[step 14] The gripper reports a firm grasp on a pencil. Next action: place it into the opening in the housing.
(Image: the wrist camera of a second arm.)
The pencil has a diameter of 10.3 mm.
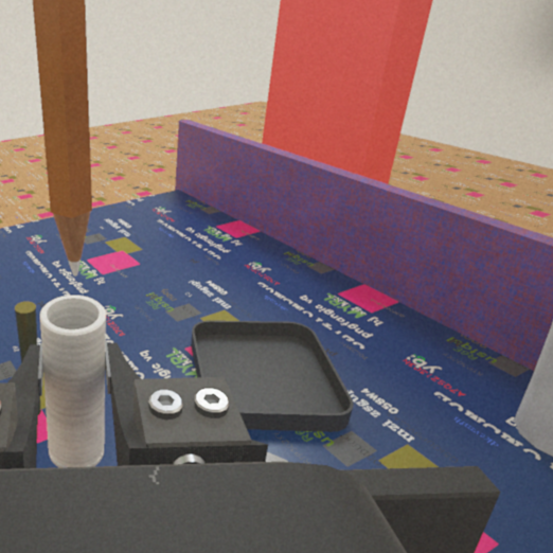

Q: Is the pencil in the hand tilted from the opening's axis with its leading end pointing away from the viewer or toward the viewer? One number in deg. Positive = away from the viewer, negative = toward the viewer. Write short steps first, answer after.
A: Leading end at (75,274)
50 mm back along its center line: (62,59)
If it were straight, that would be at (70,52)
The difference has a component of 4.7 px toward the viewer
At about 0.95 px/mm, that's 4.7 / 0.95 = 4.9 mm
Its back end leans asin(4.9 / 50) = 6° that way, so its leading end points away from the viewer
Answer: 6
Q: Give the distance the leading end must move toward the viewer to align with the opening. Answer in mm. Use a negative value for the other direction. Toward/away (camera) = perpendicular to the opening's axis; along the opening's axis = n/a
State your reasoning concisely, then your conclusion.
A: Leading end at (75,274), opening at (72,313)
Gap along the axis ≈ 9.2 mm
Pushed straight in, it lands at (76,306)
Its miss has a component of 6.9 px away from the viewer
Scale that way ≈ 2.46 px/mm
Offset = 6.9 / 2.46 = 2.8 mm
Answer: 2.8
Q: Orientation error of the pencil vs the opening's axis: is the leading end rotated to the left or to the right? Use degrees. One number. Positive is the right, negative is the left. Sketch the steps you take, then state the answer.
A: Leading end at (75,274)
50 mm back along its center line: (62,59)
If it were straight, that would be at (70,52)
The difference has a component of 8.1 px to the left
At about 5.37 px/mm, that's 8.1 / 5.37 = 1.5 mm
Its back end leans asin(1.5 / 50) = 2° that way, so its leading end points to the right
Answer: 2
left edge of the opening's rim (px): (46,313)
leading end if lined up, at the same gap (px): (72,281)
